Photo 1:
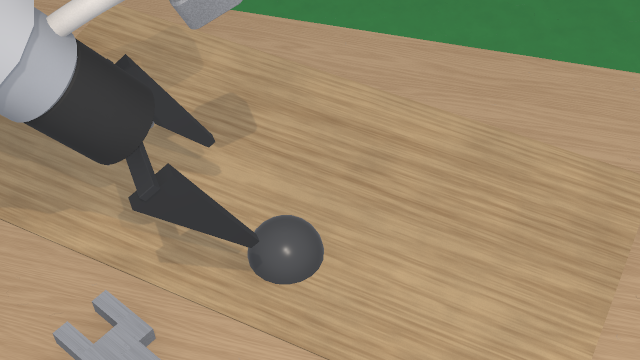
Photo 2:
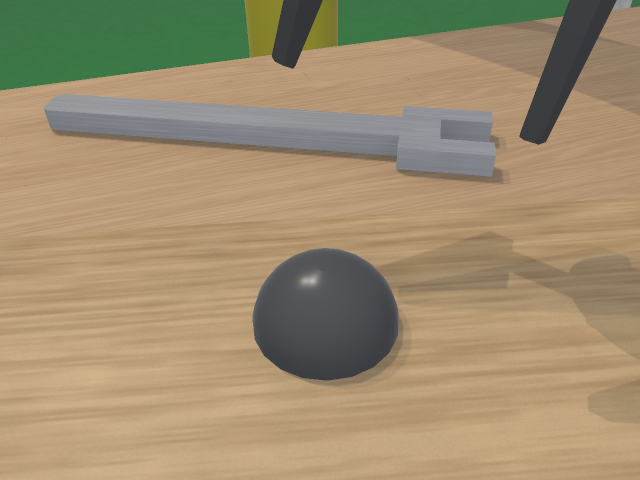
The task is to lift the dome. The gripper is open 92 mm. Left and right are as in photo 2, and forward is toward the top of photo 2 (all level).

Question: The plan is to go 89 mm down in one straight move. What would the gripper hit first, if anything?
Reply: The table
